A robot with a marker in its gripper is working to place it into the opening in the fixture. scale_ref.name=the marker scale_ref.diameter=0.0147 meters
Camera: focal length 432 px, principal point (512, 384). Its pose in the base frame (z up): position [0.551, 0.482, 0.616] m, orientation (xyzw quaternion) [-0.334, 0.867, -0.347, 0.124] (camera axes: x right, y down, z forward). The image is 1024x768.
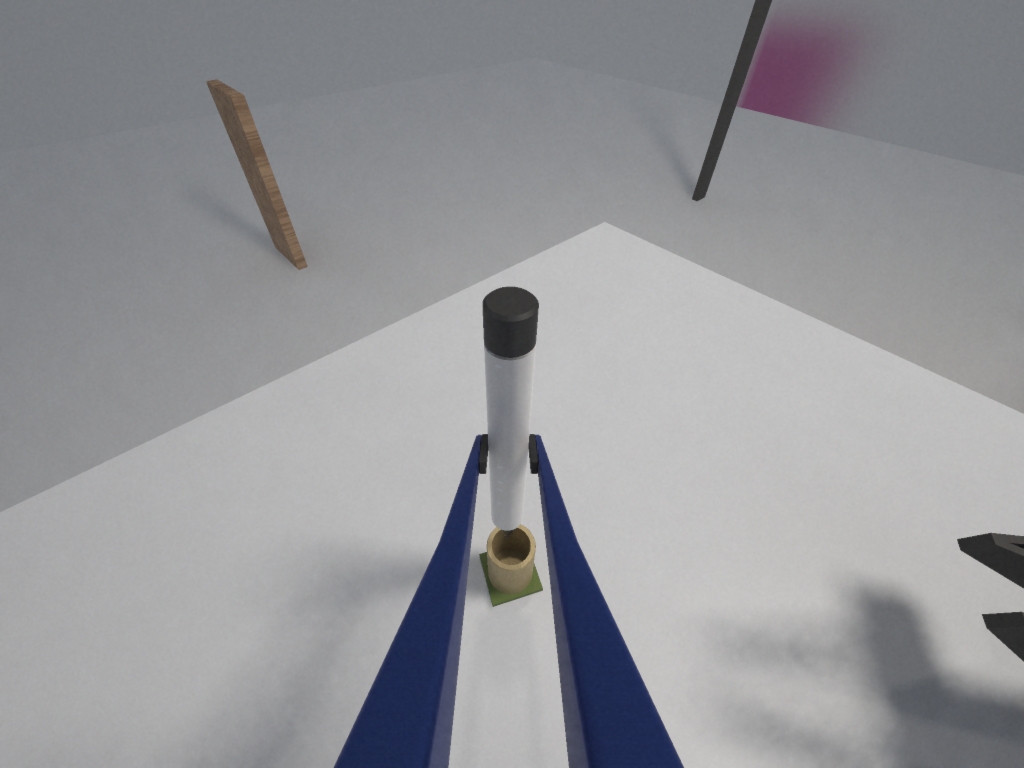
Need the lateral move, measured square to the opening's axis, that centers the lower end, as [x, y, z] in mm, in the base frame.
[-2.2, -1.0, 0.0]
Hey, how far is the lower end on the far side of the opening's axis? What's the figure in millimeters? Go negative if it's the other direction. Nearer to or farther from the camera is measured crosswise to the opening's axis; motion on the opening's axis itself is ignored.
1
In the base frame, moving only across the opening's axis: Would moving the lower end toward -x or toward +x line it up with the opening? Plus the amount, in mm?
2 mm -x
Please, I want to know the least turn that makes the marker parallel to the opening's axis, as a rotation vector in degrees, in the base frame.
[0, 0, 0]
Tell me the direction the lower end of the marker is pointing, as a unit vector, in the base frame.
[0.00, 0.00, -1.00]
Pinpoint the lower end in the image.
(506, 537)
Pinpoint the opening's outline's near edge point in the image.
(510, 565)
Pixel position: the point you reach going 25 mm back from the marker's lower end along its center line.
(507, 513)
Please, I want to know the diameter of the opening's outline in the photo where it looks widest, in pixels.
39
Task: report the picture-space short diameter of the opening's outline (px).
38
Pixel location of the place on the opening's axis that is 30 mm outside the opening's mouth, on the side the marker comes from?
(512, 518)
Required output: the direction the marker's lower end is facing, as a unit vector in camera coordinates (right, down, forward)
[-0.02, 0.69, 0.73]
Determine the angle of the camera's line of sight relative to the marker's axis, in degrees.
23.8
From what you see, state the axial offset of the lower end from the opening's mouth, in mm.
8
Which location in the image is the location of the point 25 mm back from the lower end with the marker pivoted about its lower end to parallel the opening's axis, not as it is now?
(507, 513)
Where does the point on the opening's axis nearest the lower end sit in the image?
(511, 538)
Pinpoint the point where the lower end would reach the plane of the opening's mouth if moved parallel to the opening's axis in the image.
(506, 543)
